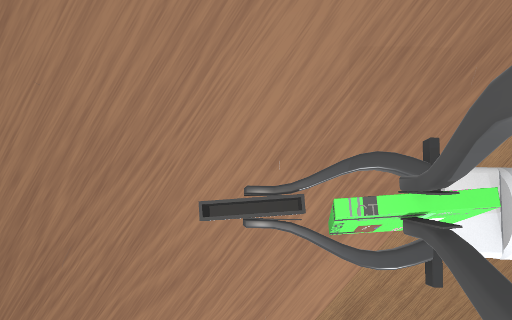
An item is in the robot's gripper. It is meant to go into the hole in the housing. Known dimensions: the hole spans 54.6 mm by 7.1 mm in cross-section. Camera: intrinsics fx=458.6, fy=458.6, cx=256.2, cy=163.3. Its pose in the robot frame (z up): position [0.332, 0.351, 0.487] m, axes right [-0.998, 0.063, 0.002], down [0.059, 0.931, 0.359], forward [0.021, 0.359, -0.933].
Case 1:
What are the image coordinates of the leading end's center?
[383, 225]
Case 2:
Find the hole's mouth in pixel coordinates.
[251, 207]
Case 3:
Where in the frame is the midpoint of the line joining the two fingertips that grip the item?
[407, 204]
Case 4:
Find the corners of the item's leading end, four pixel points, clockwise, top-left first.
[328, 221], [437, 214], [439, 228], [329, 235]
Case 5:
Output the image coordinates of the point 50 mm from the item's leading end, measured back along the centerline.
[400, 212]
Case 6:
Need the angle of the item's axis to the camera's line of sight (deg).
10 degrees
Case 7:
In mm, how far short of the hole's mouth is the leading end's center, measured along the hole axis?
Can't tell exactly from nearly end-on: about 5 to 31 mm. A look from the side would settle it.
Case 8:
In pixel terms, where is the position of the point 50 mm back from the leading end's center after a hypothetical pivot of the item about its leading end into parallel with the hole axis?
[414, 226]
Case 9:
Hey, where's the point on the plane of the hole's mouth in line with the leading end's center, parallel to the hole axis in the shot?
[374, 224]
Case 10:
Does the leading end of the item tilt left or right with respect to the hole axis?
Right
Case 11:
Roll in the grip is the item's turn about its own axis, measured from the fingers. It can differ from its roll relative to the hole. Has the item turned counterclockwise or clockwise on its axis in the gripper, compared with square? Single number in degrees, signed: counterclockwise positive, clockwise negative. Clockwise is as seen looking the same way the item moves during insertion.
0
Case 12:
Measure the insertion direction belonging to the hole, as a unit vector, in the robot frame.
[0.00, 0.47, -0.88]
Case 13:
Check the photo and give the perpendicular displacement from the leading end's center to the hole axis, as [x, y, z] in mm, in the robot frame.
[66.0, -11.6, -6.2]
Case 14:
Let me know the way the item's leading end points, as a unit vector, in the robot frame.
[-0.09, 0.56, -0.82]
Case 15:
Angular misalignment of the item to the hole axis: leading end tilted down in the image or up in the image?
Down
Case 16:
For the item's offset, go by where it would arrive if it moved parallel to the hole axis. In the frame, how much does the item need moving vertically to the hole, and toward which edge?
9 mm, toward the top edge
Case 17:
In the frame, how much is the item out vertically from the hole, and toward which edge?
9 mm, toward the bottom edge
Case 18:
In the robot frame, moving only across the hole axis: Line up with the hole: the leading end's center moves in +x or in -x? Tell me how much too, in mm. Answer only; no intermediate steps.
+x, 66 mm
